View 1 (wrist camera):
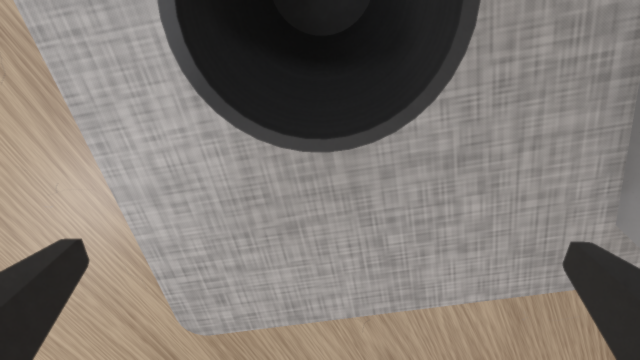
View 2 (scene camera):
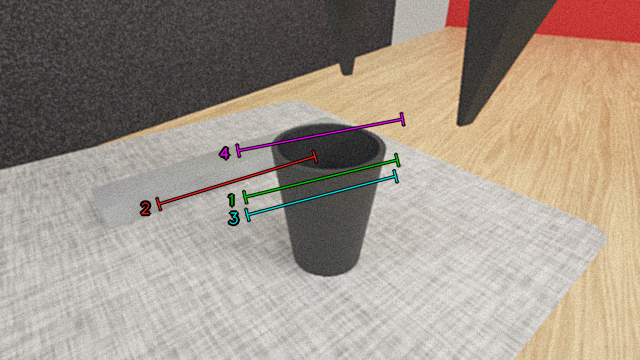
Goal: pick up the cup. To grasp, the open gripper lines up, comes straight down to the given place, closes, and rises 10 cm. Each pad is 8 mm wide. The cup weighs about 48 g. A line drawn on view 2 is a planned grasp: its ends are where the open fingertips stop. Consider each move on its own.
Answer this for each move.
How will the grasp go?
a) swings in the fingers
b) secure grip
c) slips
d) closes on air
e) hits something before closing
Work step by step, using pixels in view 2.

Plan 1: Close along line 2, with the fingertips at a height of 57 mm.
Open fingertips: (158, 204) and (314, 156)
Way in: a finger hits the cup at (319, 123).
Answer: e

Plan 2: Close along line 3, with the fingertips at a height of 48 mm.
Open fingertips: (247, 214) and (395, 176)
Way in: clear.
The fingers overlap it by 34 mm from their tips.
Width at the pads: 64 mm
Once gripped, the pads press on it head-on.
Weight: about 48 g
Center of mass: (327, 205), 1 mm horizontally from the middle of where it's gripped
The pads can hold that.
Answer: b

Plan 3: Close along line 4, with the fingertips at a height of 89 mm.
Open fingertips: (238, 150) and (402, 119)
Way in: clear.
Between the pads: nothing. They close 7 mm short of it.
Answer: d
